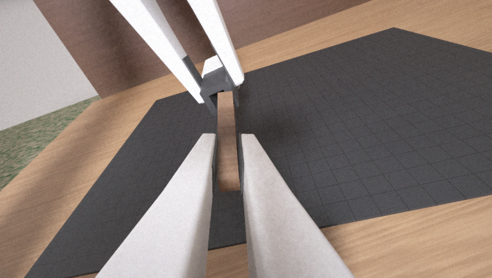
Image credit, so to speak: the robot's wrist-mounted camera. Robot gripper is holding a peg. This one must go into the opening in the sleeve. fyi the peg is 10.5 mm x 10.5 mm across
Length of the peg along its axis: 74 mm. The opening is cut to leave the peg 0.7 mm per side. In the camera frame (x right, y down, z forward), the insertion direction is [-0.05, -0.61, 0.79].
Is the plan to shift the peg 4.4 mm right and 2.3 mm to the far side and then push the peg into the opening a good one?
No. That move goes the wrong way. Tilt the peg's rear end 2.5° left and 6.8° to the near side, pivoting on its tip. Turn it 19.0° counterclockwise, as seen from its rear end. Shift the peg 4.4 mm left and 2.3 mm to the far side. Then guide it straight in.

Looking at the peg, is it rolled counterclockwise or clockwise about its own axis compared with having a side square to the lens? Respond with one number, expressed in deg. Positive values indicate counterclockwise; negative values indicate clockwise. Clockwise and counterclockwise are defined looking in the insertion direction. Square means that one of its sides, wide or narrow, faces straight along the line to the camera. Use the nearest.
5.6

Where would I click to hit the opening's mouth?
(219, 99)

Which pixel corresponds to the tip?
(225, 98)

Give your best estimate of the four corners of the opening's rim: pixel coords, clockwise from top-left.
(208, 95), (223, 89), (230, 102), (216, 108)

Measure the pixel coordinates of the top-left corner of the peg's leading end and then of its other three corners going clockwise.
(217, 92), (232, 91), (233, 103), (219, 104)

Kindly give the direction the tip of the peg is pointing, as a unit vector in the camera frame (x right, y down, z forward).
[-0.08, -0.70, 0.71]

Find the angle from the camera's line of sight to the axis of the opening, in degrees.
28.3

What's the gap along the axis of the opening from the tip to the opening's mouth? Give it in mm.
1.4 mm

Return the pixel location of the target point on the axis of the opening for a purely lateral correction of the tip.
(219, 100)

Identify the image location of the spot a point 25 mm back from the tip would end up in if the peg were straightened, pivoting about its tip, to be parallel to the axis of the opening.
(225, 116)

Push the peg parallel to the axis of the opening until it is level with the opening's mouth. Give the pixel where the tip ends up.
(225, 97)
